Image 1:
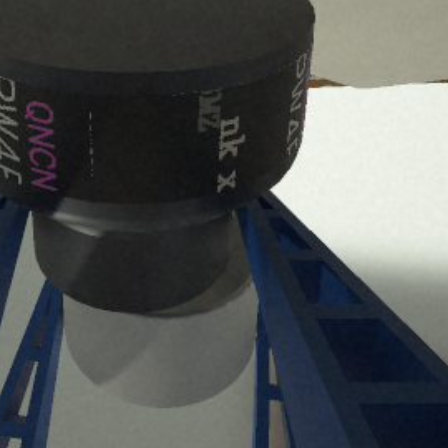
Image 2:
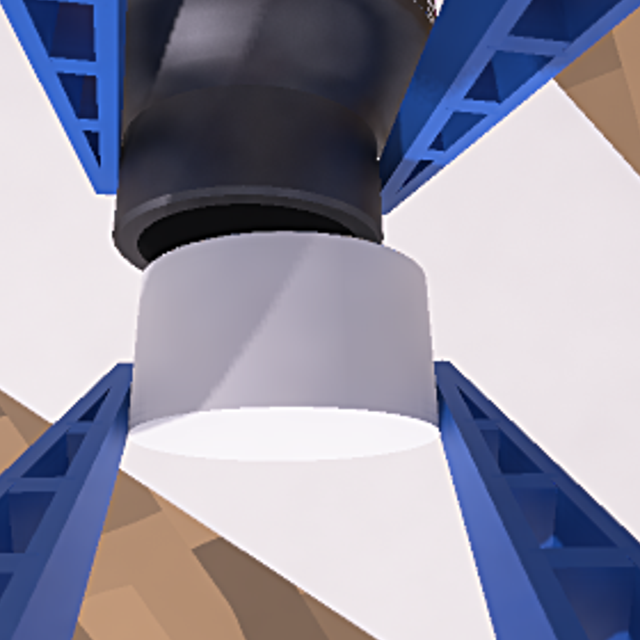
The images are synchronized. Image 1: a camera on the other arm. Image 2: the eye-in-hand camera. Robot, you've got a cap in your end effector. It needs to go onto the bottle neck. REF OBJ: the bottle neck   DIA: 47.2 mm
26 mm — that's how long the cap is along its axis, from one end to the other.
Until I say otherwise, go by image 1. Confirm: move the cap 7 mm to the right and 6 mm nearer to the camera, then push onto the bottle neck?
No. That move goes the wrong way. Shift the cap 7 mm to the left and 6 mm nearer to the camera. Then guide it straight on.

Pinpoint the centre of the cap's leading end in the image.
(161, 237)

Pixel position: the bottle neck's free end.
(132, 237)

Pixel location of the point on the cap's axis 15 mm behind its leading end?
(160, 284)

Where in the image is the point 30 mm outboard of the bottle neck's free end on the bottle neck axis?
(132, 333)

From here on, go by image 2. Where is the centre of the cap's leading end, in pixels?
(283, 286)

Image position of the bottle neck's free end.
(249, 250)

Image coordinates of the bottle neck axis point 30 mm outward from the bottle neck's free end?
(245, 428)

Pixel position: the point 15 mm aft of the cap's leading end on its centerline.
(284, 369)

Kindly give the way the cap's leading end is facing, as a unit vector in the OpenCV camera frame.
[-0.01, -0.88, 0.47]

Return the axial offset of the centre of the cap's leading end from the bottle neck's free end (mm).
4

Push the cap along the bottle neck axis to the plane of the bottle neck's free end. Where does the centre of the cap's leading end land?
(283, 263)

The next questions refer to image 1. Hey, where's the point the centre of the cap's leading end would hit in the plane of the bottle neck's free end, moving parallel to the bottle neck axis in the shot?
(161, 223)
